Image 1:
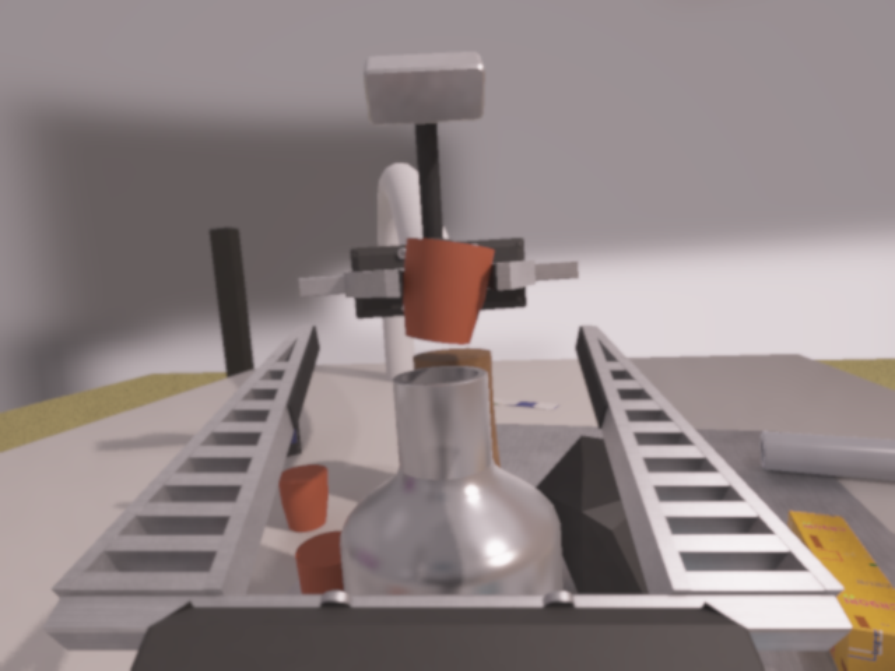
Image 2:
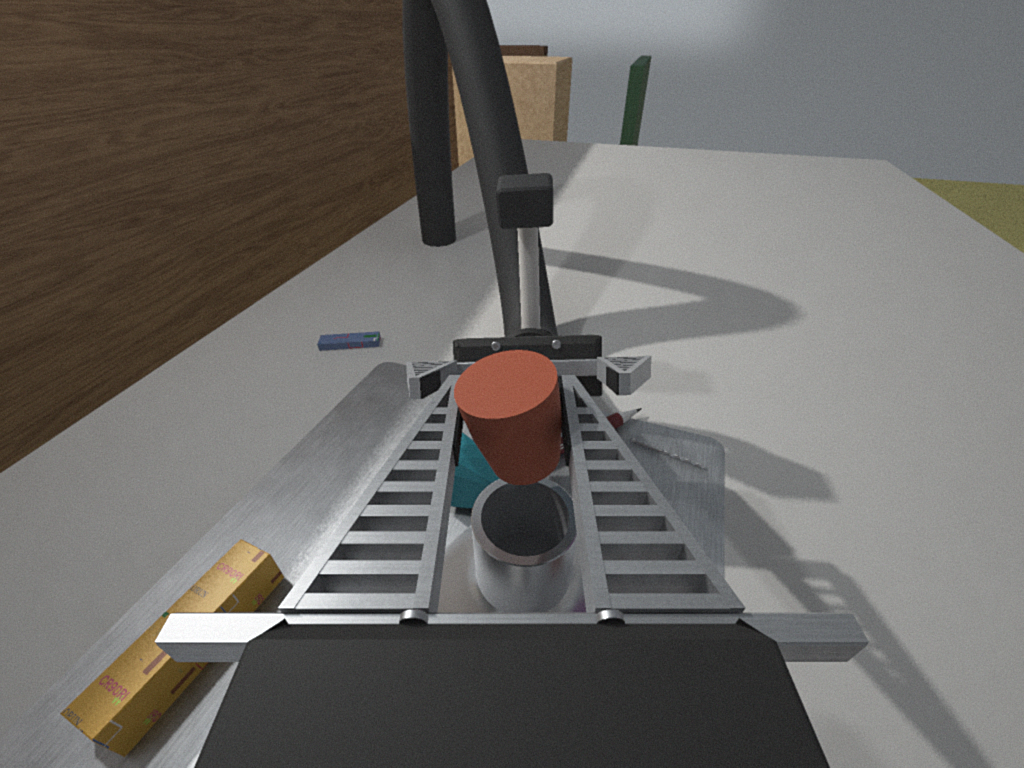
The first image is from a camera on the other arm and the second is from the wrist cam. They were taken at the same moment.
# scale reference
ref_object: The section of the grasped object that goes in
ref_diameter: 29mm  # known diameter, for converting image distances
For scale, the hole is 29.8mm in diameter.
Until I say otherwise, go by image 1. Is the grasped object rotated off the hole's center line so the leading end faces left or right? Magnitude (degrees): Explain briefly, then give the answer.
Leading end at (437, 338)
30 mm back along its center line: (449, 254)
If it were straight, that would be at (431, 253)
The difference has a component of 17.2 px right
At about 2.87 px/mm, that's 17.2 / 2.87 = 6.0 mm
Its top leans asin(6.0 / 30) = 12° that way, so its leading end points left
Final answer: 12° left

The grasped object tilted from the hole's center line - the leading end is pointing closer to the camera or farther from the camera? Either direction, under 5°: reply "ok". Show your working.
If it were straight, the grasped object would be seen about 83° from end-on
It's seen about 83° from end-on
Its top leans 83 - 83 = 0°
Final answer: ok

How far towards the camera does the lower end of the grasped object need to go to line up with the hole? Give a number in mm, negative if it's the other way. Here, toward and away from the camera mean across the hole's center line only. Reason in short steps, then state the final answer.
Image 1: leading end at (437, 338), hole at (439, 374)
Image 2: leading end at (525, 456), hole at (525, 515)
Let g be the gap along the axis, d the offset away from image 1's camera, and s the offset to the right in image 1
s ≈ 0.1 mm
In image 1 it looks 12.8 mm out along the axis: 0.98 g + 0.2 d = 12.8
In image 2 it looks 19.0 mm out along the axis: 0.57 g - 0.82 d - 0.02 s = 19.0
Solving: g = 15.6 mm, d = -12.3 mm
Final answer: -12.3
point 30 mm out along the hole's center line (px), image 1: (434, 296)
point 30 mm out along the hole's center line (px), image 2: (526, 455)
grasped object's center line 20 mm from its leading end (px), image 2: (513, 414)
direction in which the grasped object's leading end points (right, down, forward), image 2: [0.20, 0.76, 0.62]
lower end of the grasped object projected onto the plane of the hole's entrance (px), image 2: (524, 486)
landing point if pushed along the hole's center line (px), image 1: (440, 381)

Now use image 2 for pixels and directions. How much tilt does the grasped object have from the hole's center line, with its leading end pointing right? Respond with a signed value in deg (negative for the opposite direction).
11

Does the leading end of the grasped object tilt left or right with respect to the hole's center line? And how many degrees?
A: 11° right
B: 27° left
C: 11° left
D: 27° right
A
